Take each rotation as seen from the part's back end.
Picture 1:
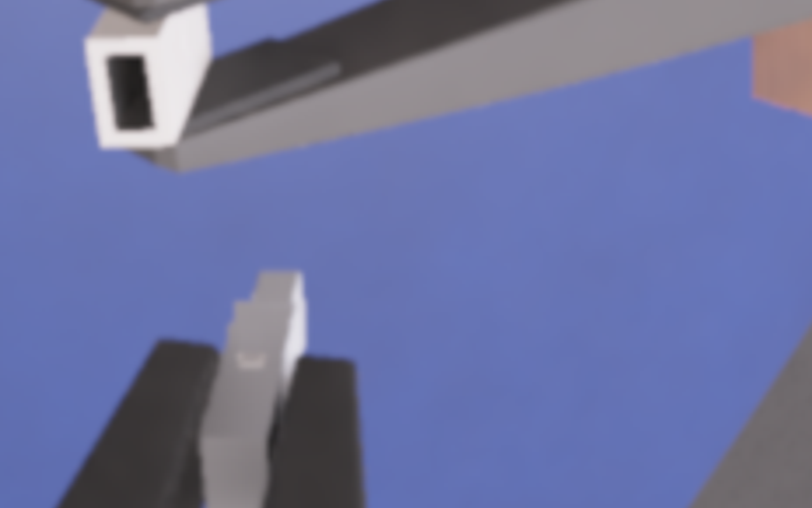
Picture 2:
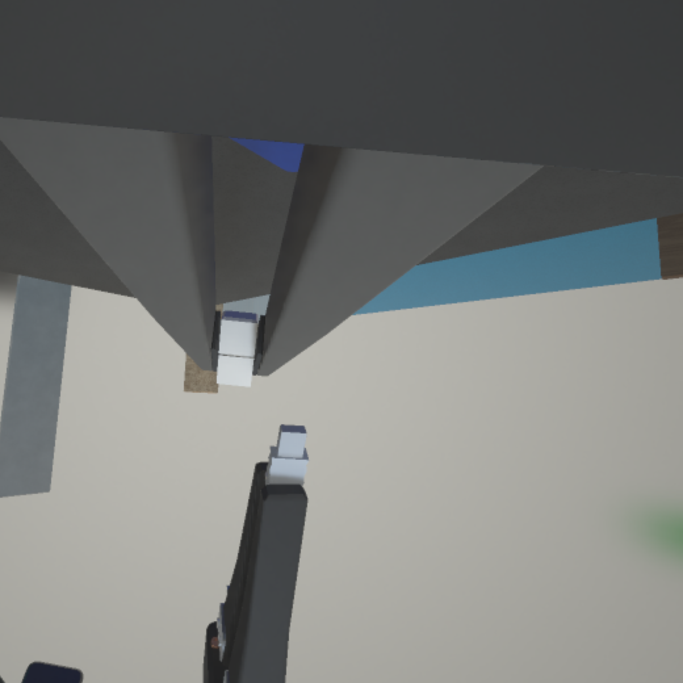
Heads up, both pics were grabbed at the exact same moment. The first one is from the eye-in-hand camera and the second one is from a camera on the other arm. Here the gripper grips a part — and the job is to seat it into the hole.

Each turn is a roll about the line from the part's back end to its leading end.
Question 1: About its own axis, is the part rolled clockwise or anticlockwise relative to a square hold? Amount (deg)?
Anticlockwise, 5°
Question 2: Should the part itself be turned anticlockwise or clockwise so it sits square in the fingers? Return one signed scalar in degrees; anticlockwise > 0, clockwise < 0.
-5
